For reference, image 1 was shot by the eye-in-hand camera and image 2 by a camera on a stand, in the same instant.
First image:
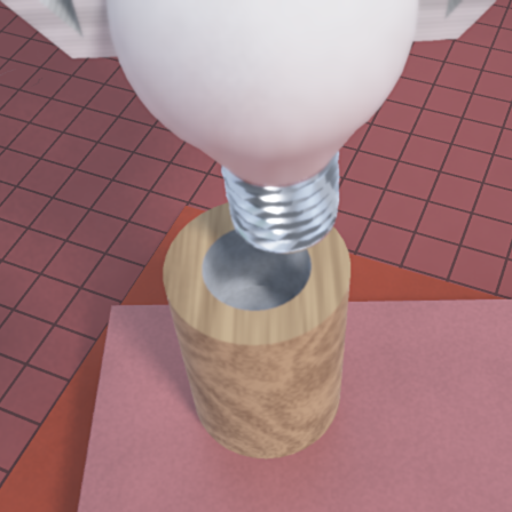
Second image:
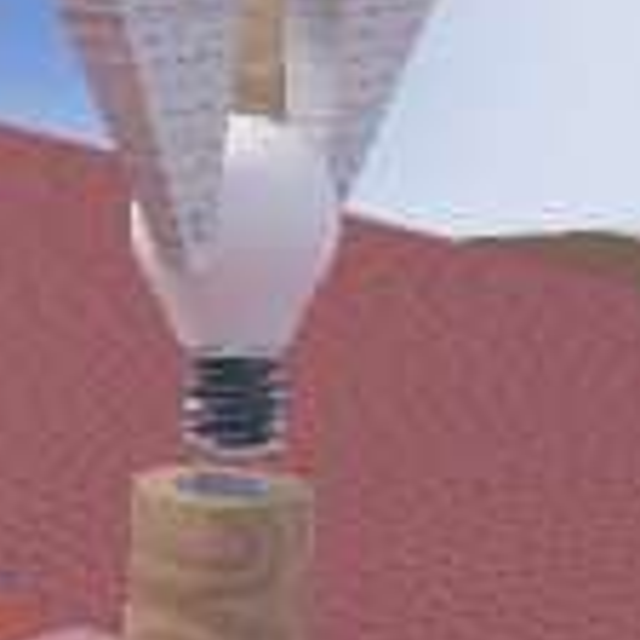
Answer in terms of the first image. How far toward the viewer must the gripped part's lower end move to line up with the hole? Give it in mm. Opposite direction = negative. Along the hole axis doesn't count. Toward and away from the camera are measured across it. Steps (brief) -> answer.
The first image: bottom at [285, 212], hole at [256, 266]
The second image: bottom at [234, 448], hole at [224, 485]
Let g be the gap along the axis, d the offset away from the first image's camera, and s the offset to the right in the first image
s ≈ 4.1 mm
In the first image it looks 6.6 mm out along the axis: 0.63 g + 0.78 d - 0.03 s = 6.6
In the second image it looks 5.1 mm out along the axis: 0.98 g - 0.11 d - 0.19 s = 5.1
Solving: g = 6.4 mm, d = 3.5 mm
Final answer: 3.5
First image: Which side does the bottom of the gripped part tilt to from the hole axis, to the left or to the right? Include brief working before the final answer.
Bottom at [285, 212]
20 mm back along its center line: [272, 96]
If it were straight, that would be at [281, 84]
The difference has a component of 9.7 px to the left
At about 9.44 px/mm, that's 9.7 / 9.44 = 1.0 mm
Its top leans asin(1.0 / 20) = 3° that way, so its bottom points to the right
Final answer: right
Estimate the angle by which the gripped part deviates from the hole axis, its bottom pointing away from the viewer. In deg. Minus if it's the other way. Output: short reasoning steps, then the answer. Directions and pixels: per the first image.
If it were straight, the gripped part would be seen about 43° from end-on
It's seen about 37° from end-on
Its top leans 43 - 37 = 6° toward the viewer, so its bottom points away from the viewer
Final answer: 6
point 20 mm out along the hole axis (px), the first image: [247, 153]
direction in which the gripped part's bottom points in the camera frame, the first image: [0.08, 0.50, 0.86]
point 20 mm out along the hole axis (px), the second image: [233, 342]
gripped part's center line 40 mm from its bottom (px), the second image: [234, 152]
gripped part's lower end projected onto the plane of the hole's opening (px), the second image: [231, 495]
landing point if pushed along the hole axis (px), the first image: [286, 244]
